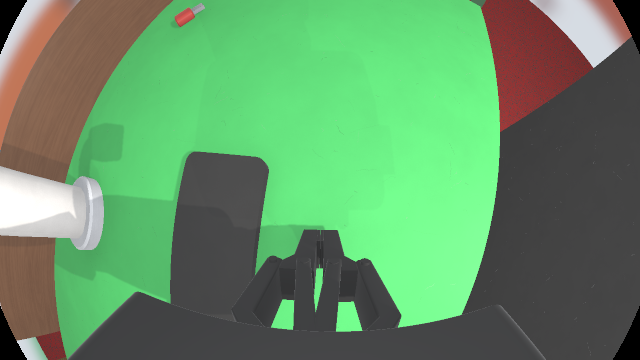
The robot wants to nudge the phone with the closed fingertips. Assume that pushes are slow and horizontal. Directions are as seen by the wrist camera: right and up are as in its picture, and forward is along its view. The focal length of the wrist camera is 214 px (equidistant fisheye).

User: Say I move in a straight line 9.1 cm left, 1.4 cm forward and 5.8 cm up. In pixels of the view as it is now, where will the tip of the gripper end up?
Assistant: (207, 160)

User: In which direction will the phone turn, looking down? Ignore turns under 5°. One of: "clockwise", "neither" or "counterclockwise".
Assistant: counterclockwise

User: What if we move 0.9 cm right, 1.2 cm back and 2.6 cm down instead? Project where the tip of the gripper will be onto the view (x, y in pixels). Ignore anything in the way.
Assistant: (334, 284)
